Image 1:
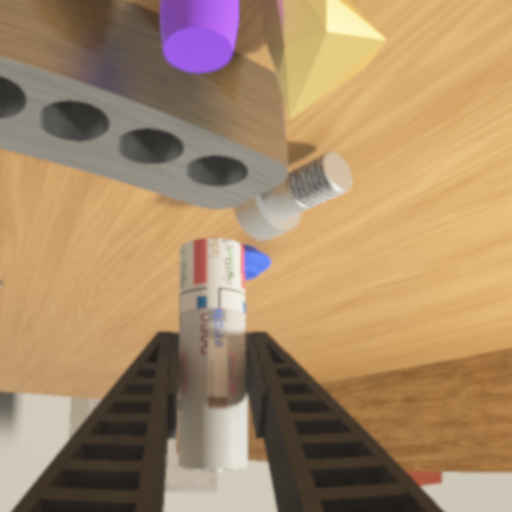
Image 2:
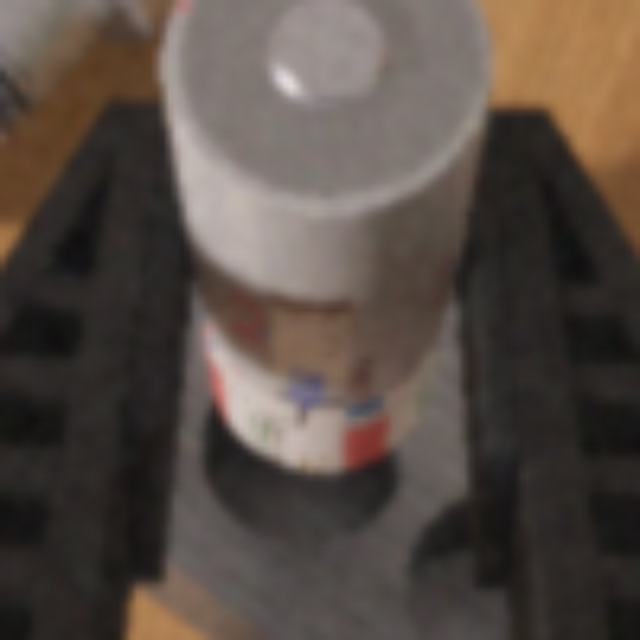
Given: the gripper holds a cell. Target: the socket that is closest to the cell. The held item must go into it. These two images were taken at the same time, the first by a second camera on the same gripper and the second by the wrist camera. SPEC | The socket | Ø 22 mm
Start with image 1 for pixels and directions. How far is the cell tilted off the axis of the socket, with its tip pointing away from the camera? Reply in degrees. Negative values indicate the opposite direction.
0

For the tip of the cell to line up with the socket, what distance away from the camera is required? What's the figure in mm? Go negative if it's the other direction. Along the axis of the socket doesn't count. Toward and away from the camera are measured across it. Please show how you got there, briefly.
Image 1: tip at [211, 249], socket at [216, 171]
Image 2: tip at [323, 363], socket at [303, 446]
Let g be the gap along the axis, d the offset away from image 1's camera, and s the offset to the right in image 1
s ≈ -1.2 mm
In image 1 it looks 25.3 mm out along the axis: 0.87 g + 0.5 d = 25.3
In image 2 it looks 8.0 mm out along the axis: 0.24 g + 0.97 d - 0.11 s = 8.0
Solving: g = 28.5 mm, d = 1.1 mm
Answer: -1.1

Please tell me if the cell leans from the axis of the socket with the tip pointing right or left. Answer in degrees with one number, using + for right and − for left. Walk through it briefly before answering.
Tip at [211, 249]
50 mm back along its center line: [212, 402]
If it were straight, that would be at [208, 402]
The difference has a component of 4.8 px right
At about 3.26 px/mm, that's 4.8 / 3.26 = 1.5 mm
Its back end leans asin(1.5 / 50) = 2° that way, so its tip points left
Answer: -2
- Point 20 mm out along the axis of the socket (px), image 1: [215, 223]
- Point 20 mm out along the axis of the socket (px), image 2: [308, 399]
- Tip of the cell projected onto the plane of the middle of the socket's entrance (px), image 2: [314, 435]
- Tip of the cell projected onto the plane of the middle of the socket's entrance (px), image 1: [212, 173]
